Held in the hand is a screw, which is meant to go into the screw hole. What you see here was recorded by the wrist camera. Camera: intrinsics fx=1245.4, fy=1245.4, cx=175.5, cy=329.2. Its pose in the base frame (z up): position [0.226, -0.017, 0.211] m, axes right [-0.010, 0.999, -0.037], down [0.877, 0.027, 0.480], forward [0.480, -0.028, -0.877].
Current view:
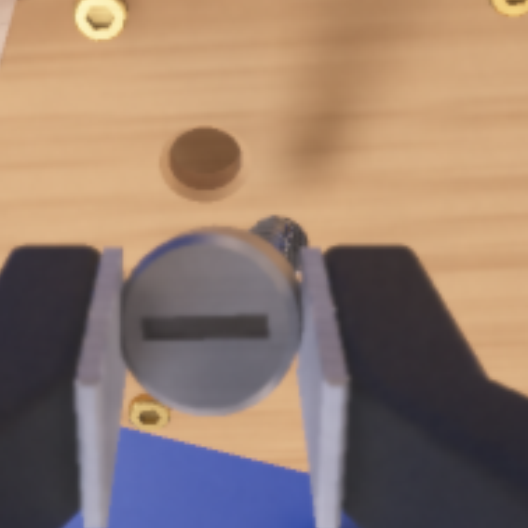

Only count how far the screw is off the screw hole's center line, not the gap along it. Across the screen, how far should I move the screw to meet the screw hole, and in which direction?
8.8 mm to the left
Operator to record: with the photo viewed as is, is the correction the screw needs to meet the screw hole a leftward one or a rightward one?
Leftward
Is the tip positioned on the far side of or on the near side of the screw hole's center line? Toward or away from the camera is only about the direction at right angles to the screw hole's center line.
far side
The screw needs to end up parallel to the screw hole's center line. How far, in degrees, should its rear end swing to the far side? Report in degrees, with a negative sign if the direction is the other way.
+29
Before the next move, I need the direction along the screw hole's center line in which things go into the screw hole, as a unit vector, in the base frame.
[-0.19, -0.02, -0.98]
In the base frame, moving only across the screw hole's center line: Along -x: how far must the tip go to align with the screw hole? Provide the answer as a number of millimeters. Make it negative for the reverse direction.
+5.5
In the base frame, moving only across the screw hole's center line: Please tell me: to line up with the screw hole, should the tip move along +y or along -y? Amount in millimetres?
-y, 9.2 mm
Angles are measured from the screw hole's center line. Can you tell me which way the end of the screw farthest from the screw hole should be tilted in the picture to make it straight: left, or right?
Right
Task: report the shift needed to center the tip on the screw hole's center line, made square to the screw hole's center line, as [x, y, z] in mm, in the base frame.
[-5.5, -9.2, 1.2]
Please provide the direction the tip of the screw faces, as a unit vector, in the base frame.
[0.30, 0.15, -0.94]
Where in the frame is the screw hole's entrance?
(205, 164)
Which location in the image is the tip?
(278, 246)
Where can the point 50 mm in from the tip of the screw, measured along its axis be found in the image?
(215, 316)
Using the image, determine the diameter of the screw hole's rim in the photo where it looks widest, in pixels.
74 px
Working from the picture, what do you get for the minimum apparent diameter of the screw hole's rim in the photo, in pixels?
63 px
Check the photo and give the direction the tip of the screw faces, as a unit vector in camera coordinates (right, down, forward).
[0.19, -0.18, 0.97]
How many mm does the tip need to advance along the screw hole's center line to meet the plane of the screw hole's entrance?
9.9 mm
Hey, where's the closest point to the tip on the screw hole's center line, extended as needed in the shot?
(204, 208)
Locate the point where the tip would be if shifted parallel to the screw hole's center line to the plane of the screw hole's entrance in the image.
(275, 201)
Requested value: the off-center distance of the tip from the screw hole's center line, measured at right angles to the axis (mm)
10.8 mm
